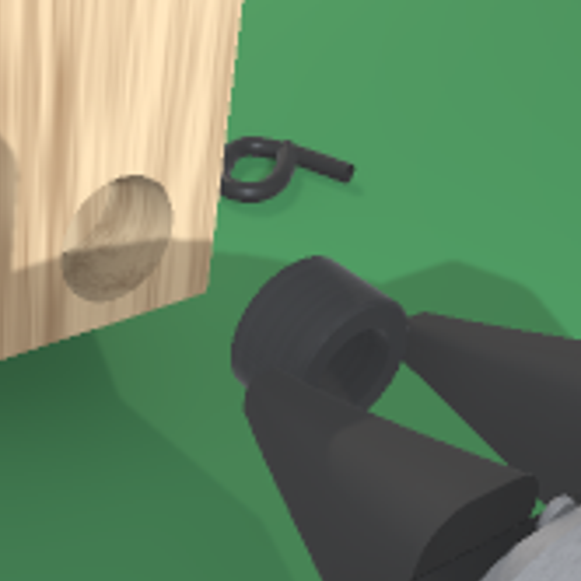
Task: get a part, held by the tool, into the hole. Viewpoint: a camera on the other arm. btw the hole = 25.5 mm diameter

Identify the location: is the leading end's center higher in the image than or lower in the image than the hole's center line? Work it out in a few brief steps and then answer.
Leading end at (289, 324), hole at (118, 240)
Gap along the axis ≈ 42.8 mm
Pushed straight in, it lands at (133, 217)
Its miss has a component of 27.1 px up in the image
Scale that way ≈ 5.48 px/mm
Offset = 27.1 / 5.48 = 4.9 mm
So: Higher
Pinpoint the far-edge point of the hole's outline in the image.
(156, 266)
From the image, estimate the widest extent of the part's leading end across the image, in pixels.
154
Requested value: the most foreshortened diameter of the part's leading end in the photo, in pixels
86
